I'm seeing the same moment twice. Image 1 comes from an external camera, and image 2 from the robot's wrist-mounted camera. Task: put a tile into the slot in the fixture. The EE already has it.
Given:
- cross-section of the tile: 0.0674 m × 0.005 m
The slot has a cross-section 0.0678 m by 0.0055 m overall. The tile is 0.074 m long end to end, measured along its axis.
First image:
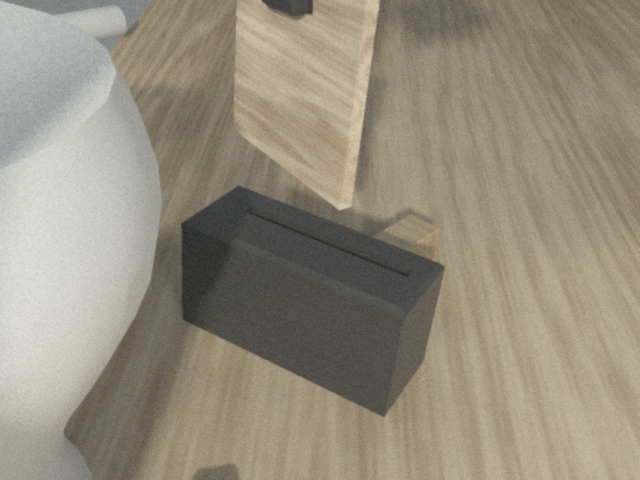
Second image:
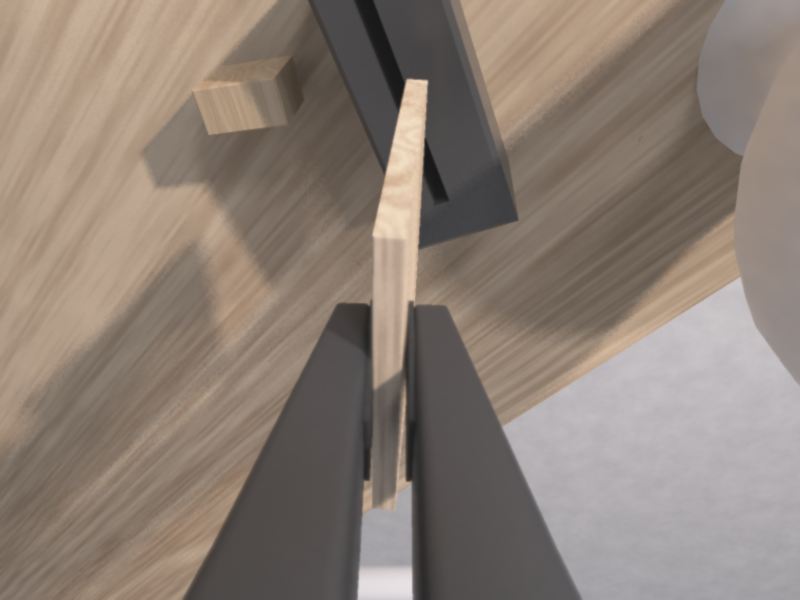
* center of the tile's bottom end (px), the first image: [287, 165]
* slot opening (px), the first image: [325, 239]
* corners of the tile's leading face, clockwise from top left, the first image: [232, 129], [244, 127], [351, 206], [339, 210]
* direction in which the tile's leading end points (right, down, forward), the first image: [-0.10, 0.83, 0.56]
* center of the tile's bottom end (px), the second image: [411, 203]
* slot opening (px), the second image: [402, 103]
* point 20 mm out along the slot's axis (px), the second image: [397, 129]
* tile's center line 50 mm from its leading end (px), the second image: [396, 315]
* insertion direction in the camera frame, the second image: [0.07, -0.59, 0.80]
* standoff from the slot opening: 22 mm
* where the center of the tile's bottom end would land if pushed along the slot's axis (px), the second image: [415, 169]
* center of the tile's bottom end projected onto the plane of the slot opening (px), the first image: [283, 216]
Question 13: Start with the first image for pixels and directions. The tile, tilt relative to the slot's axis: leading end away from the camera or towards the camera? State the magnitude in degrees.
0°
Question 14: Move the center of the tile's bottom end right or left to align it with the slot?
right
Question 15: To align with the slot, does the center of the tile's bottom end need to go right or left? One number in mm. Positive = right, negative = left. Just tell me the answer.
16
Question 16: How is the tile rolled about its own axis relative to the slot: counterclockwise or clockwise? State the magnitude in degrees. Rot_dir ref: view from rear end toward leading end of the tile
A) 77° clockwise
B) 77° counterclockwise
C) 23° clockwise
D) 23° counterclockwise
C
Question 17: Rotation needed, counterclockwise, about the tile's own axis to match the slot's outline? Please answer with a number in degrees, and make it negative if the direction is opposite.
23
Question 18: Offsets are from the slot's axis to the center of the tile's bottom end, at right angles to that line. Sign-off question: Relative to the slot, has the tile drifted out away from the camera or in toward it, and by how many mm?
Out away from the camera, 13 mm
